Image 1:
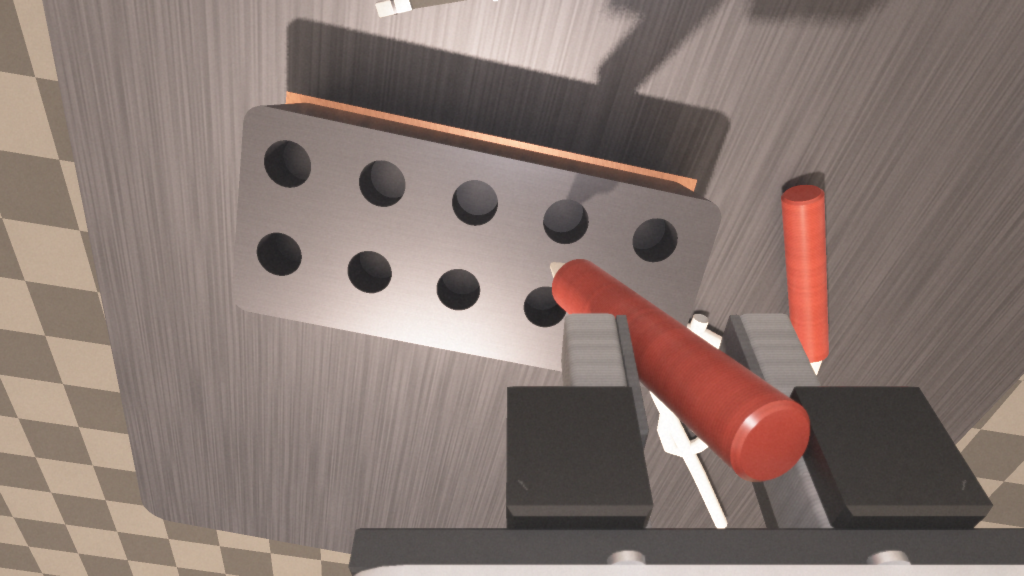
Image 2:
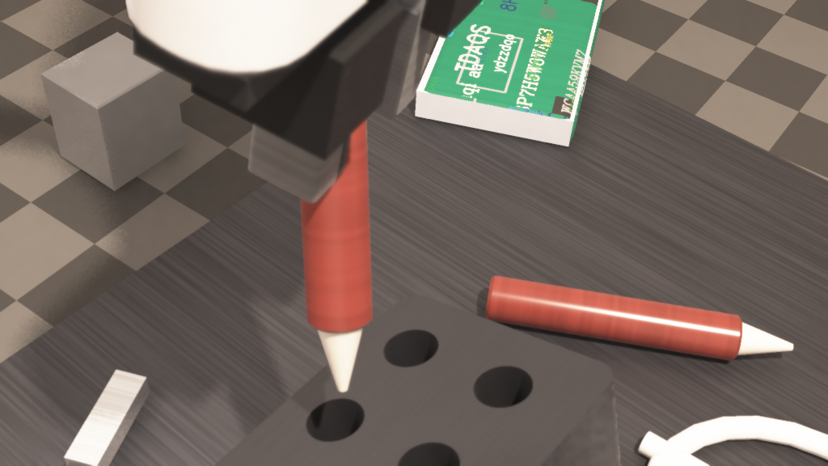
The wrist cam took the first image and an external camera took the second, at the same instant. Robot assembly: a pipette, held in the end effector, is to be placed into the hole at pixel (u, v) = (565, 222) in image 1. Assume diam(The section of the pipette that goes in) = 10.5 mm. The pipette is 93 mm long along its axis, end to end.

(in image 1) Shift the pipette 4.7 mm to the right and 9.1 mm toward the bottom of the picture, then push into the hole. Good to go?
Not yet. That move goes the wrong way. Swing the pipette's back end 16.9 degrees to the left, pivoting on its tip. Move the pipette 4.7 mm to the right and 9.1 mm toward the top of the picture. Then slide it straight in.
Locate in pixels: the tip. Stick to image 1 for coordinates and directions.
[553, 265]
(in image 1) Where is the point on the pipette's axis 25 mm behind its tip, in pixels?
[588, 294]
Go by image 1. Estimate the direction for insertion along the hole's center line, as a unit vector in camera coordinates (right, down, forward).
[0.00, -0.31, 0.95]
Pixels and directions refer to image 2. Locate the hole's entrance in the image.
[335, 419]
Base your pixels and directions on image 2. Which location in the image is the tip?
[342, 389]
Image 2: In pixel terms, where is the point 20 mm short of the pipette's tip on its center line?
[339, 305]
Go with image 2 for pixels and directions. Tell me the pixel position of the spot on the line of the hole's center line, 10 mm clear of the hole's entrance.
[325, 388]
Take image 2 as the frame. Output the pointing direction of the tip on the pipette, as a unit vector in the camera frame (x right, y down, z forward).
[0.01, 0.94, 0.35]
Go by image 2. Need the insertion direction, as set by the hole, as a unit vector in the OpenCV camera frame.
[0.17, 0.81, 0.56]
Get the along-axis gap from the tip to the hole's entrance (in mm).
16.7 mm
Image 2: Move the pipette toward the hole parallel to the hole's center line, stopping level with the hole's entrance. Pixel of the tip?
[358, 442]
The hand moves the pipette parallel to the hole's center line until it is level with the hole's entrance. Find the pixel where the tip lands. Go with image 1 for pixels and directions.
[549, 250]
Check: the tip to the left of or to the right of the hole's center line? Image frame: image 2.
Right
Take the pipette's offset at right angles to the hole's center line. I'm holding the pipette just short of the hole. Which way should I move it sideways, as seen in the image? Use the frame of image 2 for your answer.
Left.
